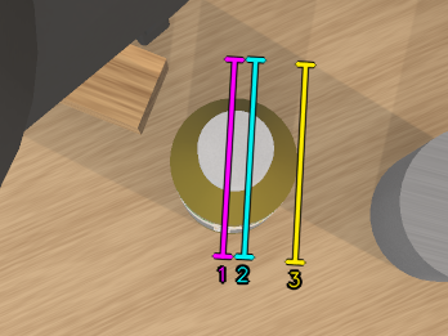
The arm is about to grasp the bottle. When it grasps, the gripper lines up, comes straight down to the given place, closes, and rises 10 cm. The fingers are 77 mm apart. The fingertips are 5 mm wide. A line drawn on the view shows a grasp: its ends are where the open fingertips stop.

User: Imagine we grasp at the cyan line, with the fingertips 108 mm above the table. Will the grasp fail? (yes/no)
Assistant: no
